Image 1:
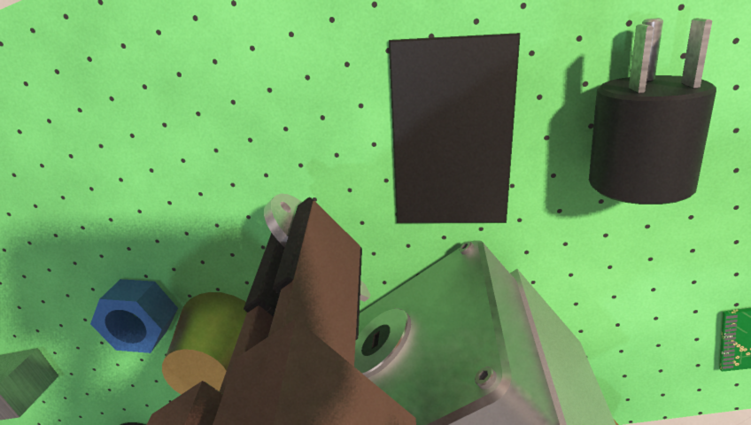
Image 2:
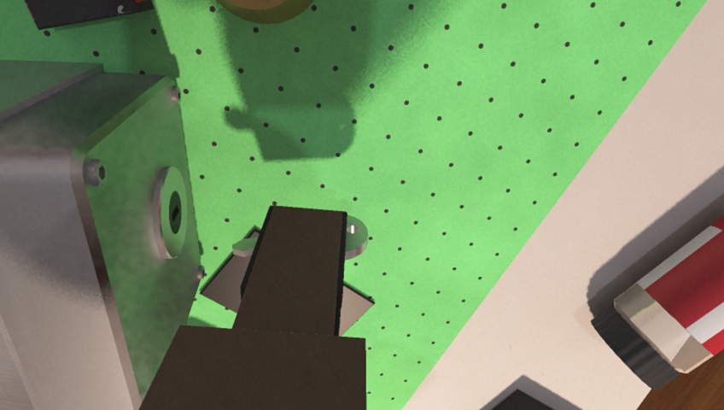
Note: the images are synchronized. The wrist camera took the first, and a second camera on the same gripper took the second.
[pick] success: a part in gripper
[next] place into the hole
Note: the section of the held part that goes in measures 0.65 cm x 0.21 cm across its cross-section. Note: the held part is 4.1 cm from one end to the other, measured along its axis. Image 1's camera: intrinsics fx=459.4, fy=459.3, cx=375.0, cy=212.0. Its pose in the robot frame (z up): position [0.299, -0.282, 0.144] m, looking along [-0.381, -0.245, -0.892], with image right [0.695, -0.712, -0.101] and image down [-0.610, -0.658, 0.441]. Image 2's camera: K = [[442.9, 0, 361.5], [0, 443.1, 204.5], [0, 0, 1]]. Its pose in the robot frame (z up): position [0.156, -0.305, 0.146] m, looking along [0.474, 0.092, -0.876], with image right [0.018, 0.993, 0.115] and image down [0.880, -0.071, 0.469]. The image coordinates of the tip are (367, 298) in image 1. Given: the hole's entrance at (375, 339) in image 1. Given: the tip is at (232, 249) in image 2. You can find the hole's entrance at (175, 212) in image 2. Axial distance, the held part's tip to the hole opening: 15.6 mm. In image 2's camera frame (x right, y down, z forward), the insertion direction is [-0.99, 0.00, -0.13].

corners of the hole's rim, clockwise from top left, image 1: (373, 334), (379, 330), (377, 345), (371, 349)
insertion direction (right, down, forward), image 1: [0.66, 0.70, 0.27]
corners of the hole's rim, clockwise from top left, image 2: (177, 202), (179, 210), (172, 222), (171, 214)
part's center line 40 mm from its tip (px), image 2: (363, 232)
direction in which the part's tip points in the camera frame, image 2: [-0.97, 0.12, -0.22]
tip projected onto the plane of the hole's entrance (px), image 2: (177, 250)
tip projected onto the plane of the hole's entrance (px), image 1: (400, 330)
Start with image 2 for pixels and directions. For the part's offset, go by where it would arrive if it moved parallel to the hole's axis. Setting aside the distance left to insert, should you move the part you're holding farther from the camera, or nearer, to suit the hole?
Nearer
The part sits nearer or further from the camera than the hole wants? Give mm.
Further, 2.9 mm.
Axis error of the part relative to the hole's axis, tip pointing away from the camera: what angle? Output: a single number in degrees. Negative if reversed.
-5
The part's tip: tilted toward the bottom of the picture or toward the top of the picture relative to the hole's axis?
down
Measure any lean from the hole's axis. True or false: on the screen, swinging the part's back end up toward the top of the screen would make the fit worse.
True
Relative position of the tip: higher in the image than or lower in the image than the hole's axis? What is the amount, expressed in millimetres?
lower, 11.0 mm
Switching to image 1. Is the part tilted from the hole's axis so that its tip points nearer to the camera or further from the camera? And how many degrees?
nearer, 8 degrees
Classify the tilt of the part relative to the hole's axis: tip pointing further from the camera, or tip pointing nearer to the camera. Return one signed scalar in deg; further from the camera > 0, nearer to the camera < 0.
-8
